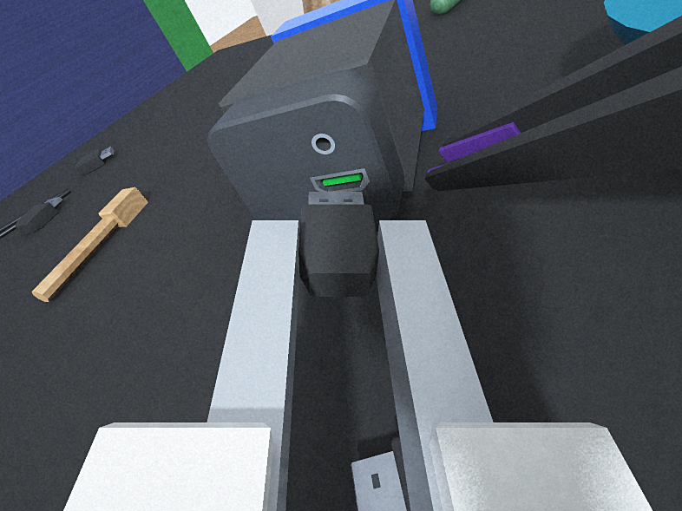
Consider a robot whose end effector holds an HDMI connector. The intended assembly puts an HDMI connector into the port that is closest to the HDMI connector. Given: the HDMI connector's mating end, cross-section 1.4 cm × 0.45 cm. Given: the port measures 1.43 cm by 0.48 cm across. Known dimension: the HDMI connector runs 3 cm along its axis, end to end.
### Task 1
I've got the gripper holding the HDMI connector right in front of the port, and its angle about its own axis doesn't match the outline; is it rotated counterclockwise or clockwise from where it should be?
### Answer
It's rotated 22° clockwise from where it should be.

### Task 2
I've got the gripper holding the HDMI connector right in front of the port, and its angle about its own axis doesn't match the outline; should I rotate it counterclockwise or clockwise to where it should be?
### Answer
Rotate it 22° counterclockwise.

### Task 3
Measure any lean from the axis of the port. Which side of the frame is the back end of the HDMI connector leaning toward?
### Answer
Right

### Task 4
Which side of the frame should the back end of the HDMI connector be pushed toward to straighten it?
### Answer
Left

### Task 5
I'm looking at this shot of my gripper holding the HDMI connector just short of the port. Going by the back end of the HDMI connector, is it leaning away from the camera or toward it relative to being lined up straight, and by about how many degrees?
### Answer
Toward the camera, 10°

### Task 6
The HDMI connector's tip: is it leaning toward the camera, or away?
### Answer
away

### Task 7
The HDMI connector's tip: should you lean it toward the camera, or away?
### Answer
toward
